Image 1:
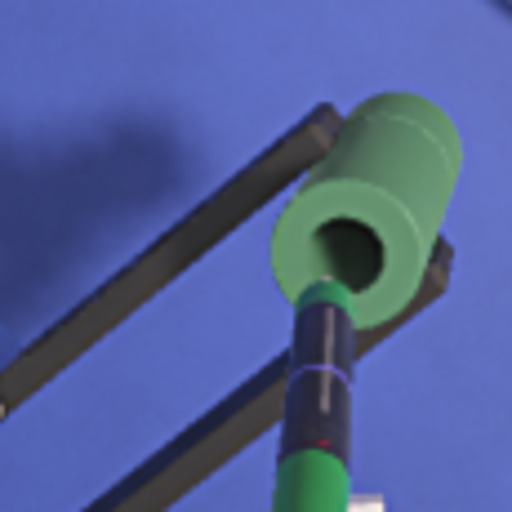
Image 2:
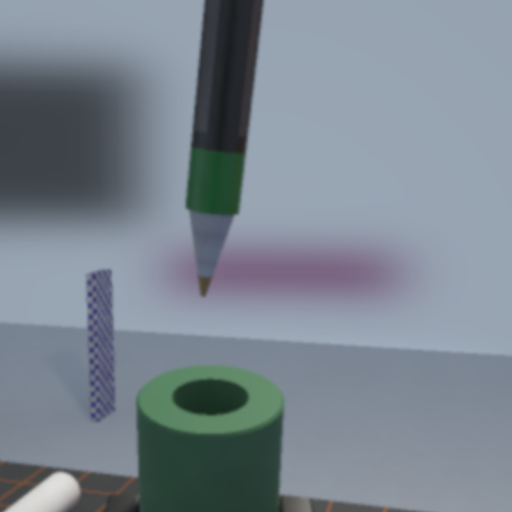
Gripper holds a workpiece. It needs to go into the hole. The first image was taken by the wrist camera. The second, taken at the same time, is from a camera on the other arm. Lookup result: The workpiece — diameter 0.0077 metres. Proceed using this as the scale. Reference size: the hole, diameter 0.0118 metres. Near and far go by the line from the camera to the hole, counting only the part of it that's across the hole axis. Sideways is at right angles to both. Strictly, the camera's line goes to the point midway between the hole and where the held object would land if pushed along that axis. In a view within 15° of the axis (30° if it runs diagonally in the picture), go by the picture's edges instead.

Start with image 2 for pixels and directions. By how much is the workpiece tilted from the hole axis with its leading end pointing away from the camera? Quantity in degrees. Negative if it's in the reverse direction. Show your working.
If it were straight, the workpiece would be seen about 69° from end-on
It's seen about 75° from end-on
Its rear end leans 75 - 69 = 6° further from the camera, so its leading end points nearer to the camera
Final answer: -6
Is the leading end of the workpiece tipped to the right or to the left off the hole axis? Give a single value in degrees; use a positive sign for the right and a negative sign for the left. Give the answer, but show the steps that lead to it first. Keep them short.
Leading end at (203, 295)
30 mm back along its center line: (225, 79)
If it were straight, that would be at (203, 78)
The difference has a component of 22.1 px to the right
At about 7.62 px/mm, that's 22.1 / 7.62 = 2.9 mm
Its rear end leans asin(2.9 / 30) = 6° that way, so its leading end points to the left
Final answer: -6
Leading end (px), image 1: (327, 278)
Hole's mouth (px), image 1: (345, 256)
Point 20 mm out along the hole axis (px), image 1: (323, 298)
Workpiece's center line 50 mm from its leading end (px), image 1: (316, 418)
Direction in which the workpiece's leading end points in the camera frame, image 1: [0.02, -0.30, 0.95]
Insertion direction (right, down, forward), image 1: [0.15, -0.29, 0.95]
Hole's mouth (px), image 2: (210, 396)
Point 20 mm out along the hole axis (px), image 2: (211, 271)
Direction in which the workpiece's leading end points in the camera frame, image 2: [-0.12, 0.95, 0.29]
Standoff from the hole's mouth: 15.9 mm
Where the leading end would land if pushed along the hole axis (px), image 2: (202, 393)
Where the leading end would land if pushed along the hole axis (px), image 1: (344, 245)
